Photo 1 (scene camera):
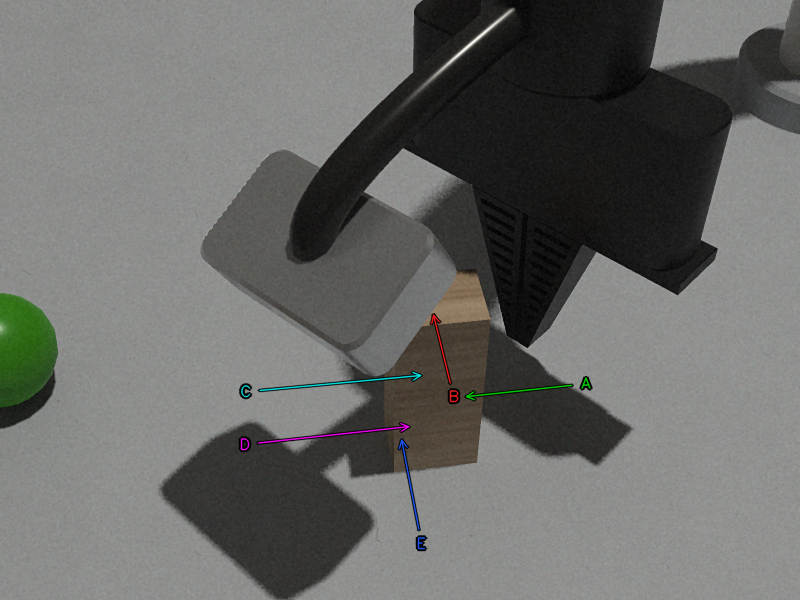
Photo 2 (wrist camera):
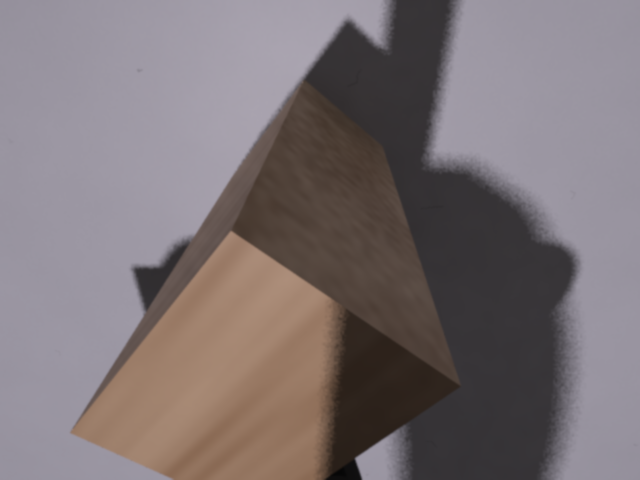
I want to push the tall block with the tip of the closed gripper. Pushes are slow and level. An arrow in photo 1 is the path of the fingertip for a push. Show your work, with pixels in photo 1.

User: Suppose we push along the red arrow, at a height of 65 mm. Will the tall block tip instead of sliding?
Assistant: Center of mass: (433, 374)
Path: (450, 383) to (433, 315)
The push is 65 mm up, and the edge of the base is 13 mm past the center of mass.
Tipping takes table friction over about 0.2, and most tables have more.
Answer: Yes
